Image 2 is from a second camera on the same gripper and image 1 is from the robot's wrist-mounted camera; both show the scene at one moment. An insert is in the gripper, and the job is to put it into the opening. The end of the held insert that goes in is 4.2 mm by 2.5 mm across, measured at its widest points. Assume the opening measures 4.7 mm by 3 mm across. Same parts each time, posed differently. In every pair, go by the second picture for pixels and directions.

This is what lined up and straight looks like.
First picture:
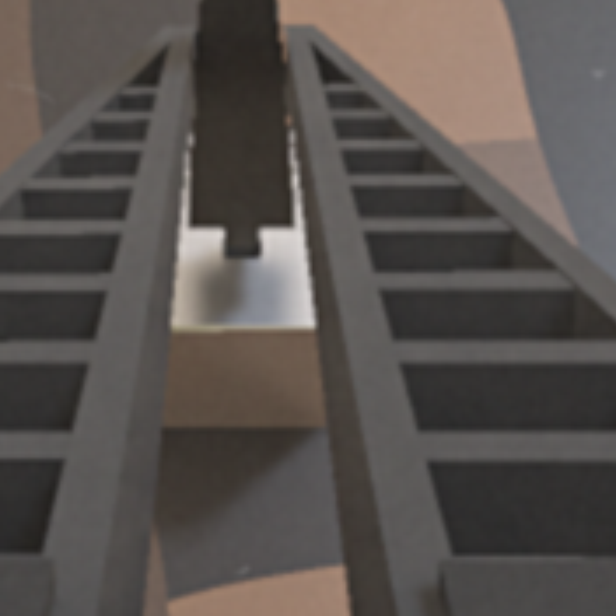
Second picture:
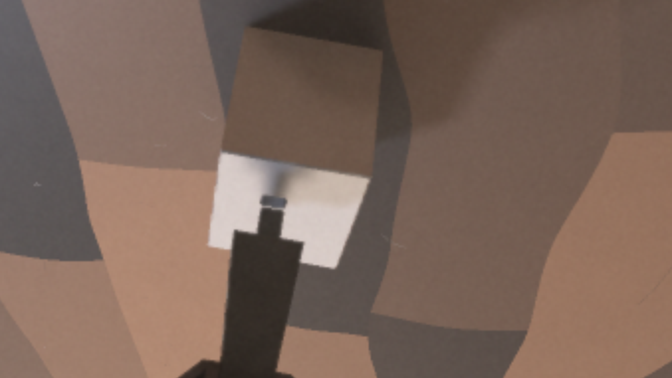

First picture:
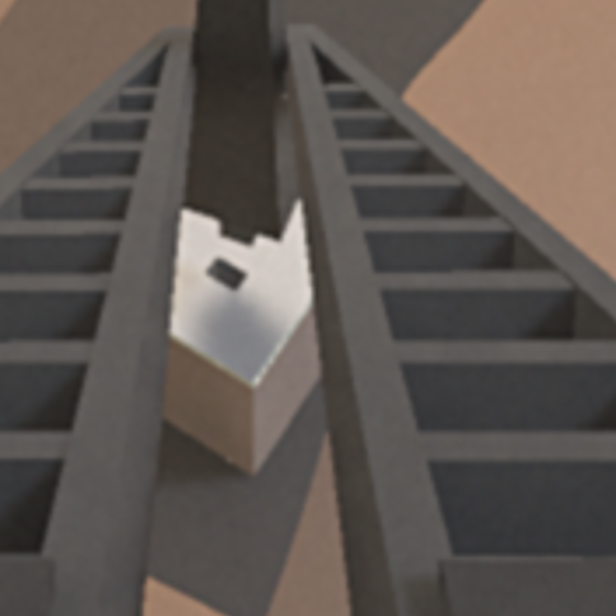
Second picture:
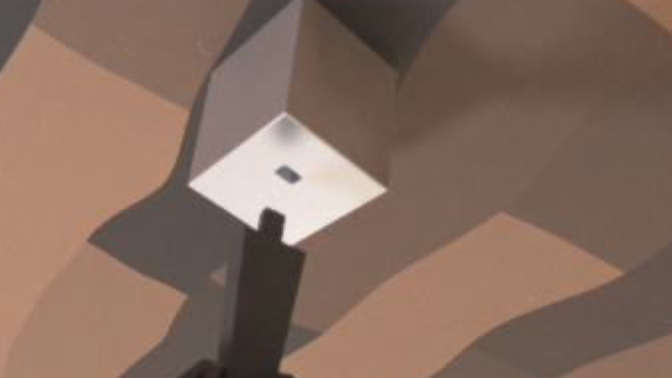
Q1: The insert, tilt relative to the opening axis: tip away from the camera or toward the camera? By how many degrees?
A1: Away, 1 deg
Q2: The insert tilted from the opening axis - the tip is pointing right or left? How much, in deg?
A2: 0 deg

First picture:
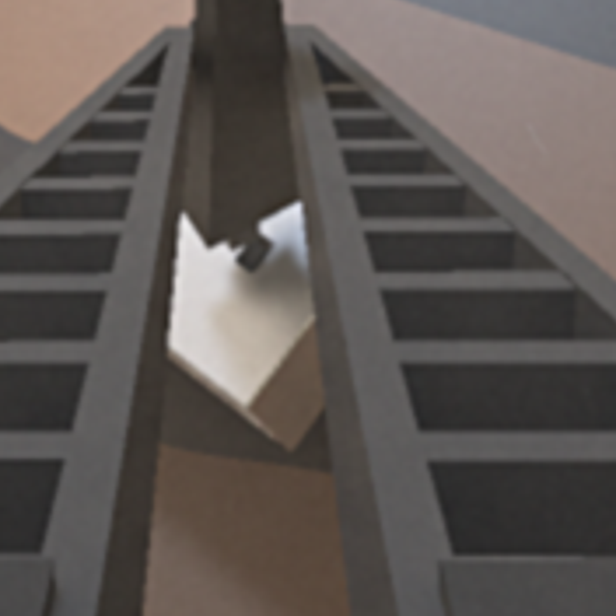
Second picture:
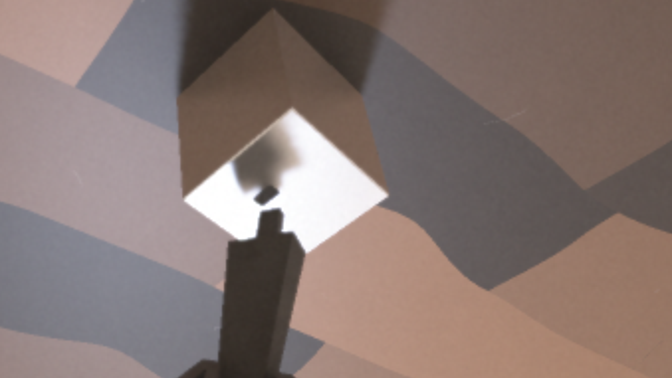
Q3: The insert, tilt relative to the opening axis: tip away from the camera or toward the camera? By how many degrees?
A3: Toward, 7 deg
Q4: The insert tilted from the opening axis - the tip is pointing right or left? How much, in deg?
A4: Right, 14 deg

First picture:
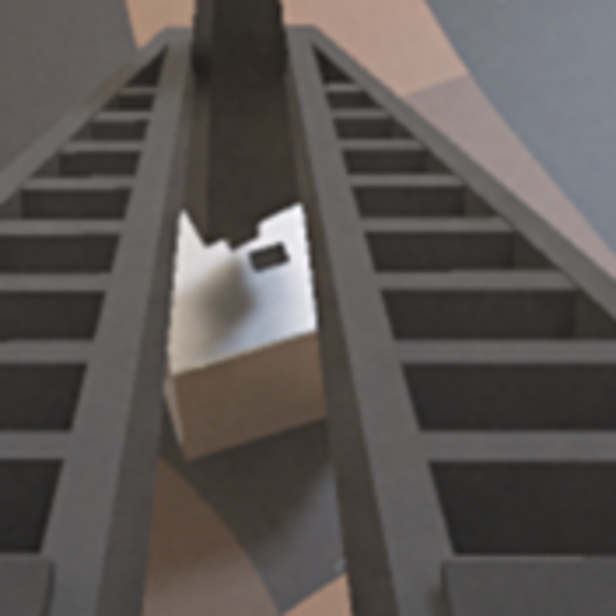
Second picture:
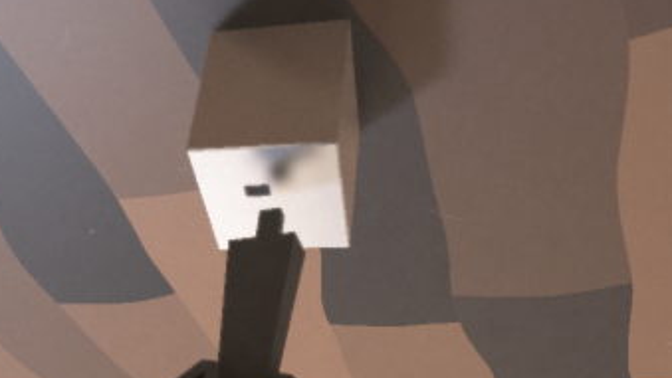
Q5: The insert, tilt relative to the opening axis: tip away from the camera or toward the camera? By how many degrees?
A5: Toward, 1 deg
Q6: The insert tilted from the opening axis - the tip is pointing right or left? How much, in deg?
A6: Right, 1 deg

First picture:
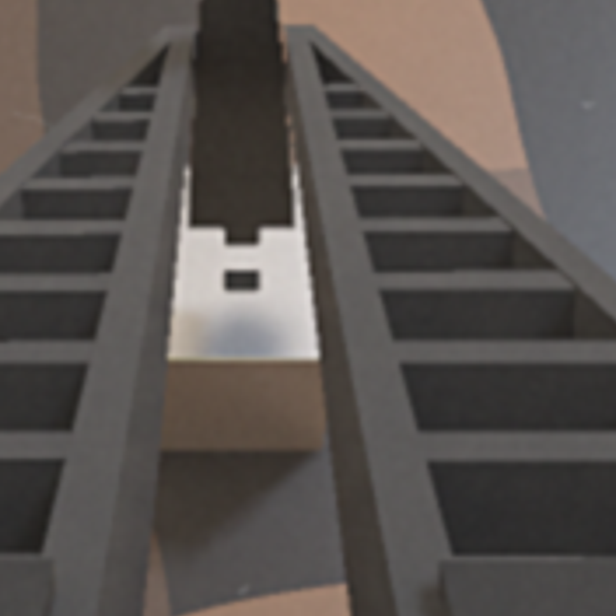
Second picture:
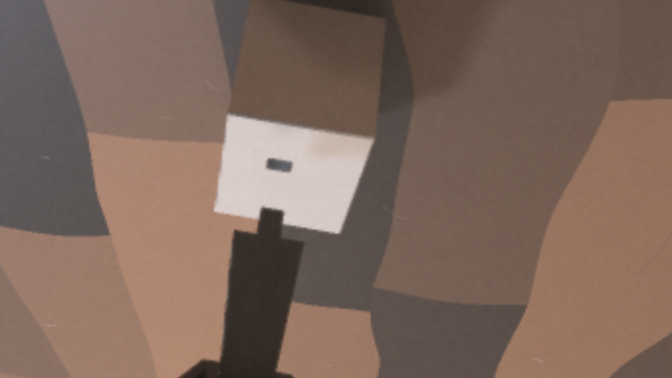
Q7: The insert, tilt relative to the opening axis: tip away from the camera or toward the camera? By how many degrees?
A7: 0 deg
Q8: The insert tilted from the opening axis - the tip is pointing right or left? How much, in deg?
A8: 0 deg

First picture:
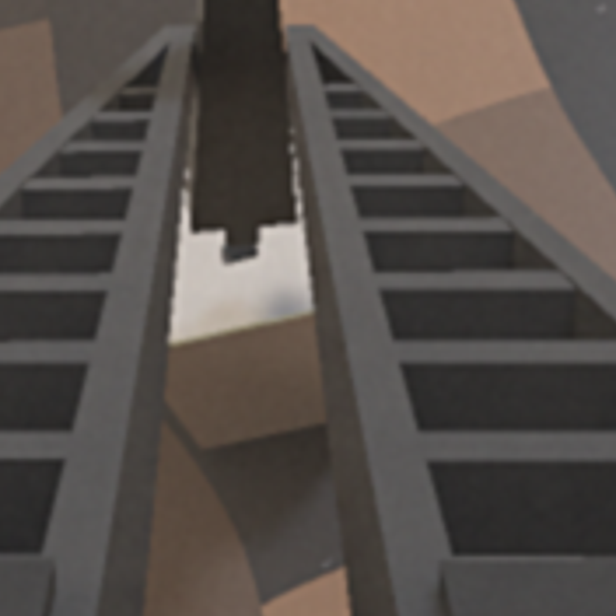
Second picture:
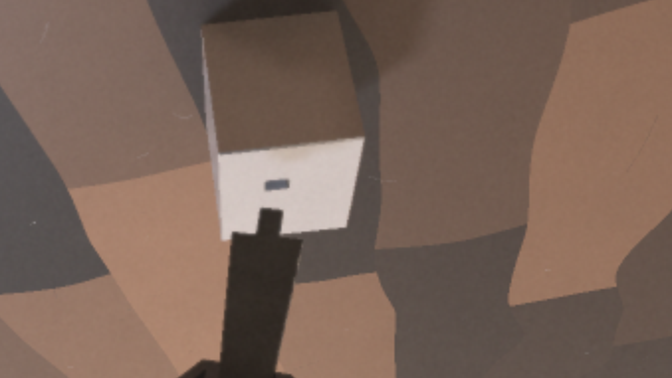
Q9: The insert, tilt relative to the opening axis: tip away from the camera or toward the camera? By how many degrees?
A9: Away, 6 deg
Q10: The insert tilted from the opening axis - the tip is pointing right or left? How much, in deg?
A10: Right, 14 deg
